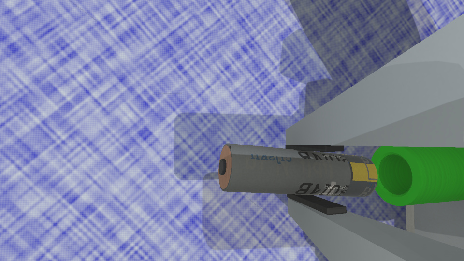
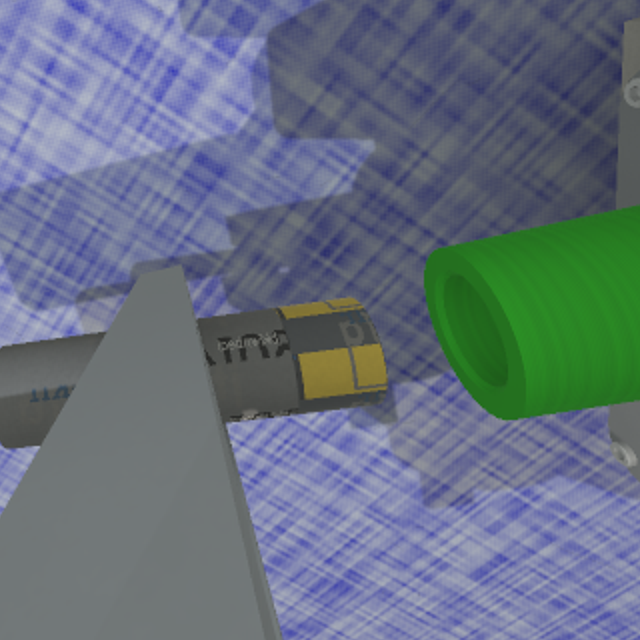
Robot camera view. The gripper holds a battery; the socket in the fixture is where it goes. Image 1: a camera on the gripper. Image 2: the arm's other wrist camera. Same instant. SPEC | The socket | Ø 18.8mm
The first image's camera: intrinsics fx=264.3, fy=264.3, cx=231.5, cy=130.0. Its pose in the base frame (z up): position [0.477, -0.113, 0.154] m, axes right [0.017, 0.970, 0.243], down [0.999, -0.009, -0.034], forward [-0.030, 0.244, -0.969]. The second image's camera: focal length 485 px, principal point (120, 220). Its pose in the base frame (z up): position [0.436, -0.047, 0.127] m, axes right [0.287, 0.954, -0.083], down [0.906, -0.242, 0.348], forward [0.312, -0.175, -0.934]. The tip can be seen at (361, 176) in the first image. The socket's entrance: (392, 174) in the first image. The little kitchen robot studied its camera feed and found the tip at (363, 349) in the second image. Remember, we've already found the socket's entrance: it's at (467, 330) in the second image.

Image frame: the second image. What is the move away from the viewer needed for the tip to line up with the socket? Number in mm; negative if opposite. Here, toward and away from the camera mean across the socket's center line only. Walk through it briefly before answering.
The second image: tip at (363, 349), socket at (467, 330)
The first image: tip at (361, 176), socket at (392, 174)
Let g be the gap along the axis, d the offset away from the second image's camera, and s the offset downward in the second image
s ≈ -0.1 mm
In the second image it looks 15.6 mm out along the axis: 0.93 g + 0.36 d = 15.6
In the first image it looks 0.0 mm across the axis (down is positive): 0.47 d + 0.88 s = 0.0
Solving: g = 16.7 mm, d = 0.2 mm
Answer: -0.2
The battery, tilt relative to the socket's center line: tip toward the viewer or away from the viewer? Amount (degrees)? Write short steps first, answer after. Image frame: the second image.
Tip at (363, 349)
50 mm back along its center line: (85, 385)
If it were straight, that would be at (94, 399)
The difference has a component of 9.0 px toward the viewer
At about 1.61 px/mm, that's 9.0 / 1.61 = 5.6 mm
Its rear end leans asin(5.6 / 50) = 6° that way, so its tip points away from the viewer
Answer: Away, 6 degrees
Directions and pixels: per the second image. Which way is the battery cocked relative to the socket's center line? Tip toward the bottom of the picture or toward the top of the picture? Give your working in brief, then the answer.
Tip at (363, 349)
50 mm back along its center line: (85, 385)
If it were straight, that would be at (94, 399)
The difference has a component of 15.1 px toward the top of the picture
At about 5.6 px/mm, that's 15.1 / 5.6 = 2.7 mm
Its rear end leans asin(2.7 / 50) = 3° that way, so its tip points toward the bottom of the picture
Answer: Down
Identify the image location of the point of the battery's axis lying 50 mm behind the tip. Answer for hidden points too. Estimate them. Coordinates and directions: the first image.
(260, 169)
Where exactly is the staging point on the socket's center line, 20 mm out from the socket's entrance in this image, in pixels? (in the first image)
(355, 176)
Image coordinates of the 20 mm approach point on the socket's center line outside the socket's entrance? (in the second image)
(344, 353)
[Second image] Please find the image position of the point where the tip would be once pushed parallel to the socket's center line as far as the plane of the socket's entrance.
(466, 329)
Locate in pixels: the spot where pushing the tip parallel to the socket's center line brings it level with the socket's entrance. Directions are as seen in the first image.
(392, 174)
